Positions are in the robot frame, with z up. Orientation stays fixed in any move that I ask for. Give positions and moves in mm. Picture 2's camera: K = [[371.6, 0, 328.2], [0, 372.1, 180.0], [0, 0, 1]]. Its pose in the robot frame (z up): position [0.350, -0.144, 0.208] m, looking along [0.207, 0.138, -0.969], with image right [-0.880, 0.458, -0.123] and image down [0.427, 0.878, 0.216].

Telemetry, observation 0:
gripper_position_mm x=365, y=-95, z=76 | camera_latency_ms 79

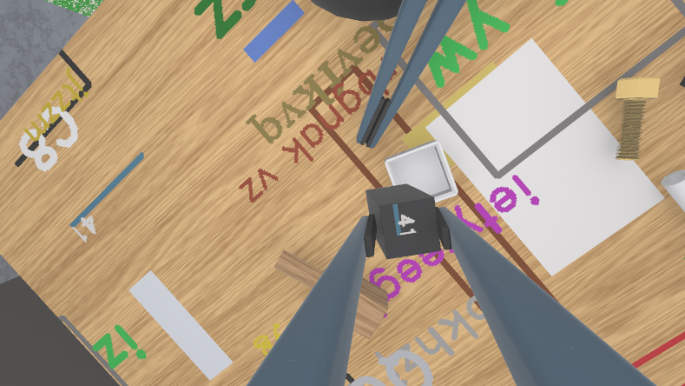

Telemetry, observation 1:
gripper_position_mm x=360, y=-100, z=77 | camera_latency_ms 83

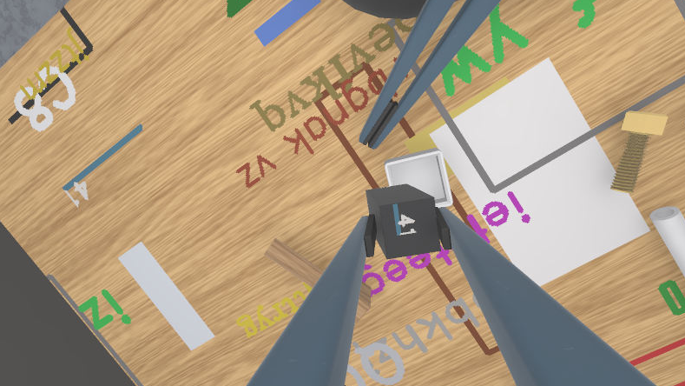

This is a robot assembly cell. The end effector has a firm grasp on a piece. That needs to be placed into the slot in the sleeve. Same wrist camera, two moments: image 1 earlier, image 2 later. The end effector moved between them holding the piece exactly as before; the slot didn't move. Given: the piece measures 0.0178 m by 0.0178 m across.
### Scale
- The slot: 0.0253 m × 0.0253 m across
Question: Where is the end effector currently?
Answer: x=360, y=-100, z=77
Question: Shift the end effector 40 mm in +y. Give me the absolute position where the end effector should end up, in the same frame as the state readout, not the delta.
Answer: x=360, y=-60, z=77
